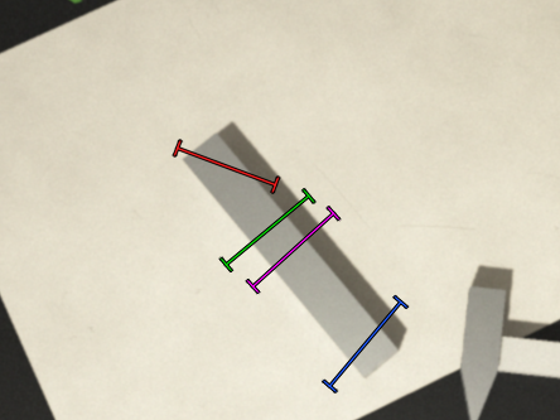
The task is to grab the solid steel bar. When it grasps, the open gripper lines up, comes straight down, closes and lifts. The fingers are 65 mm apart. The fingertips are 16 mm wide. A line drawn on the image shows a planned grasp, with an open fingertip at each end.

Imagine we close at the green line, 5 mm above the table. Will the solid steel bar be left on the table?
No.
